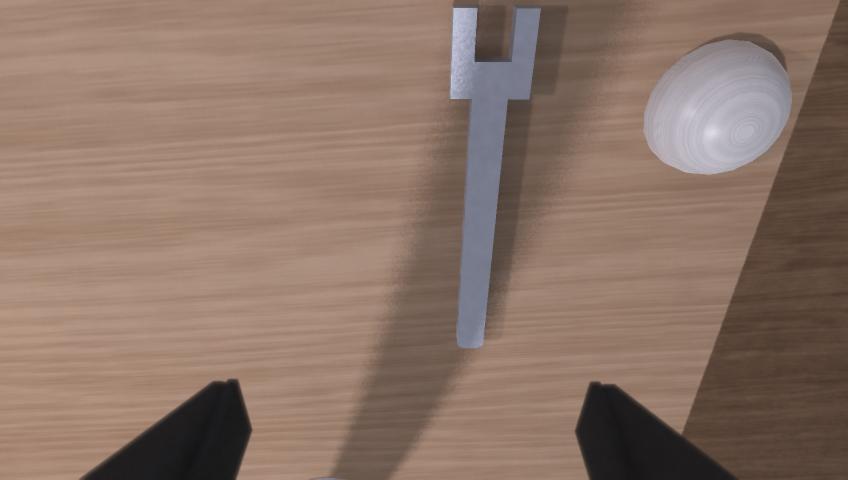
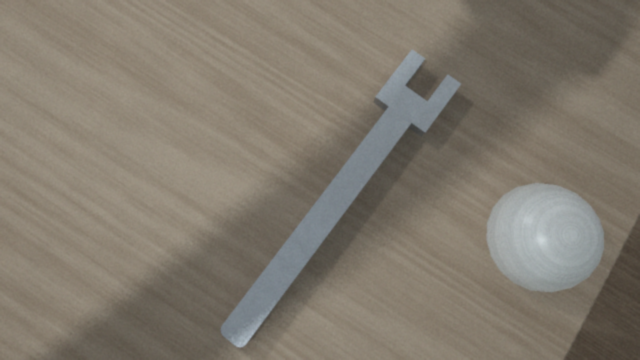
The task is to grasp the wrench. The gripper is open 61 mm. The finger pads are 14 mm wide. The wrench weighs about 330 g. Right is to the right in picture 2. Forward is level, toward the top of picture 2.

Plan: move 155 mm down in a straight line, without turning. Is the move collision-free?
Yes.
